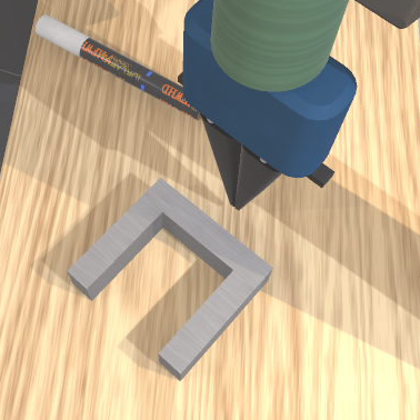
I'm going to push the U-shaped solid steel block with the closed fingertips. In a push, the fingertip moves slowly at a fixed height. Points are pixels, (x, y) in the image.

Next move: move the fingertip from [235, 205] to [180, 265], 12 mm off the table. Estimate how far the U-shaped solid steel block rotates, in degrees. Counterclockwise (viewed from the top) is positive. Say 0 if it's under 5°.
0
